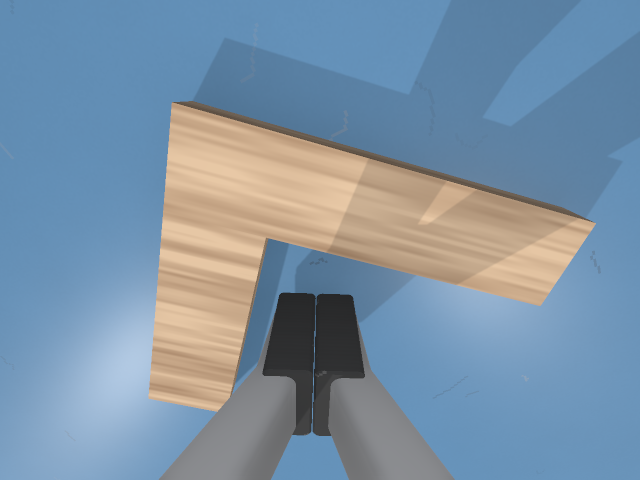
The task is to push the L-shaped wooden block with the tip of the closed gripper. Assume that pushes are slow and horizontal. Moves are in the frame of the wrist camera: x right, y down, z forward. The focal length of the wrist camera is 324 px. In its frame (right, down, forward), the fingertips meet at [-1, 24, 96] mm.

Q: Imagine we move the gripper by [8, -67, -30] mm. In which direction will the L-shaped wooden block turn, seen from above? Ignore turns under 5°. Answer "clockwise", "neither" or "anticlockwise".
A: anticlockwise

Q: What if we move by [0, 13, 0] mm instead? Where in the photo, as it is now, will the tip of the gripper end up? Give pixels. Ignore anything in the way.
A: [315, 364]
